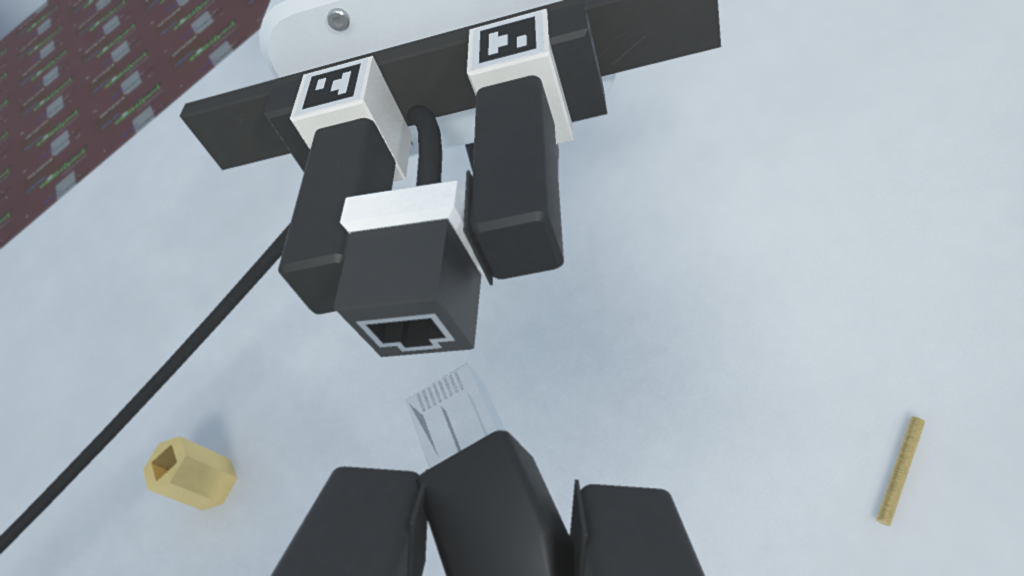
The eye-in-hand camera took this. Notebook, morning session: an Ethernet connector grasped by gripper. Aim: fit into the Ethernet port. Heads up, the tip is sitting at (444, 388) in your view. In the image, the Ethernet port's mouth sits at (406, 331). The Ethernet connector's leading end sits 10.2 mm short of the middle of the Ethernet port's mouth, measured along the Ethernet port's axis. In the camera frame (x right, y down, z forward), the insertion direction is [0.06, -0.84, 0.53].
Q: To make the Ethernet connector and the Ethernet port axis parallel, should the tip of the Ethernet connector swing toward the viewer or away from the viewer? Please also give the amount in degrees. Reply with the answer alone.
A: 14° toward

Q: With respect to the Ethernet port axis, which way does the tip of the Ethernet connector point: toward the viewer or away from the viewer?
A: Away

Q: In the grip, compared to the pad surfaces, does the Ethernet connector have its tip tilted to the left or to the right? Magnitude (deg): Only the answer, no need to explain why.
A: 25° left
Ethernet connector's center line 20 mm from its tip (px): (487, 496)
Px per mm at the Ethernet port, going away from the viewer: 2.7
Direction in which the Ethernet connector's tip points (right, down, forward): [-0.37, -0.69, 0.62]
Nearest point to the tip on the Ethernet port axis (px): (397, 386)
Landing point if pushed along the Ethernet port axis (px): (451, 333)
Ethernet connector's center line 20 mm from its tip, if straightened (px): (429, 513)
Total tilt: 27°
